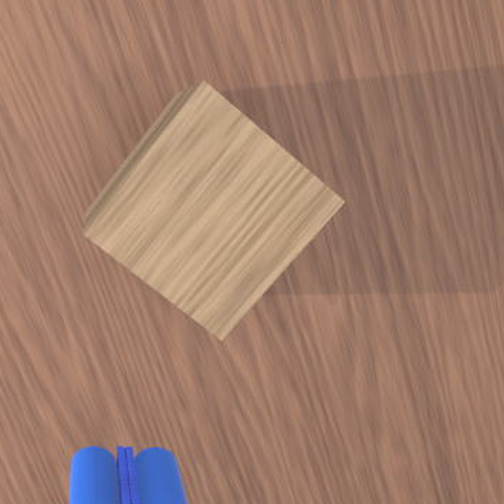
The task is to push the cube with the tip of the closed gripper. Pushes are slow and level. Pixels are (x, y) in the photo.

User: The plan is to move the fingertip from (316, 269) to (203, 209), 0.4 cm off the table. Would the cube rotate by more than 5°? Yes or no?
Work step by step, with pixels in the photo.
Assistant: In the photo, it goes mostly left.
The center of mass is at (196, 208). Projected to the push's height, it's at (185, 201).
The push's line passes through the center of mass.
Pushing left, through the center of mass, slides it with almost no turn.
Answer: No
